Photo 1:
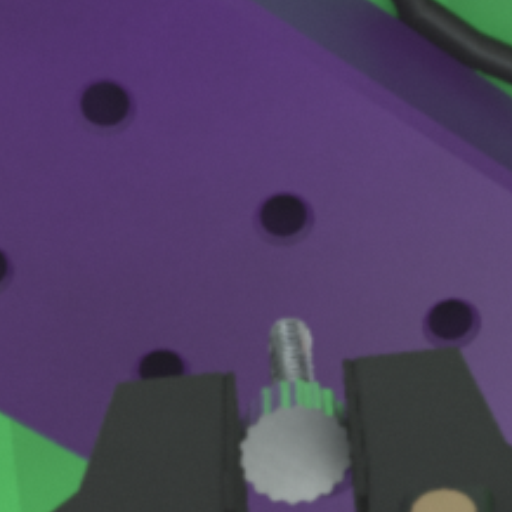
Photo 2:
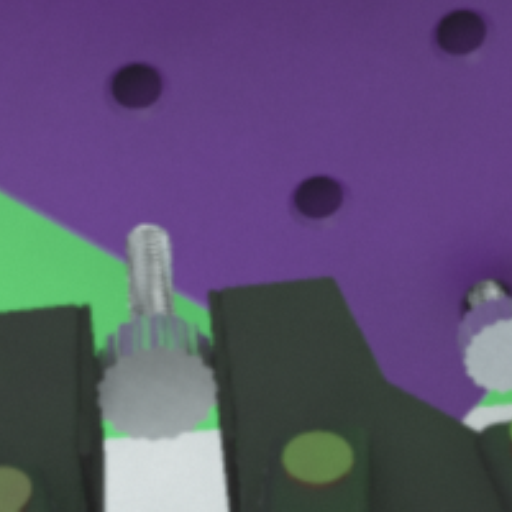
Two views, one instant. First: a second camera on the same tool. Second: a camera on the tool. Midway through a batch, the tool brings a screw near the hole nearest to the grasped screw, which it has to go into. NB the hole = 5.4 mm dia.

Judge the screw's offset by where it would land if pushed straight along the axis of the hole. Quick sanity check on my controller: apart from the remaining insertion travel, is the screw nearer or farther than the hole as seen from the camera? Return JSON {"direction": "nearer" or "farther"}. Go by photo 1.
{"direction": "nearer"}
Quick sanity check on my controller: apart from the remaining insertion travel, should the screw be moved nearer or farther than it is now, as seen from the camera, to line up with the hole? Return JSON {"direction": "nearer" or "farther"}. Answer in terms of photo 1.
{"direction": "farther"}
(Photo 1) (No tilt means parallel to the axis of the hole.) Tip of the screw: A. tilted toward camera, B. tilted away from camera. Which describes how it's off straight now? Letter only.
B
